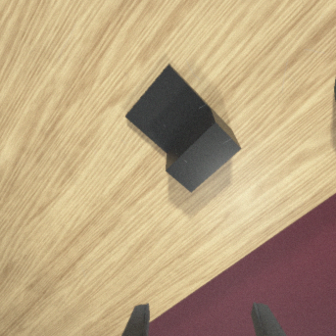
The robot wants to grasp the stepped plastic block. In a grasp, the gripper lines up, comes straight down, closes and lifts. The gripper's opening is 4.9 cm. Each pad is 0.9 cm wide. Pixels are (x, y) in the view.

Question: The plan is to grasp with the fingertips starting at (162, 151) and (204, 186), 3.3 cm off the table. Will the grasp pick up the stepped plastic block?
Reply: Yes
